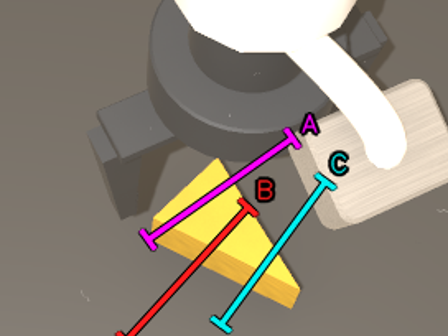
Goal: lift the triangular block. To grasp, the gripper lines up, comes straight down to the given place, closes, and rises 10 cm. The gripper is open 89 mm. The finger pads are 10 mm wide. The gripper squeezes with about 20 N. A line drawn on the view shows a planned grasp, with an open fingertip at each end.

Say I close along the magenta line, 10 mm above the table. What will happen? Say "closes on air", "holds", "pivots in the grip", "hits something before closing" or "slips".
holds
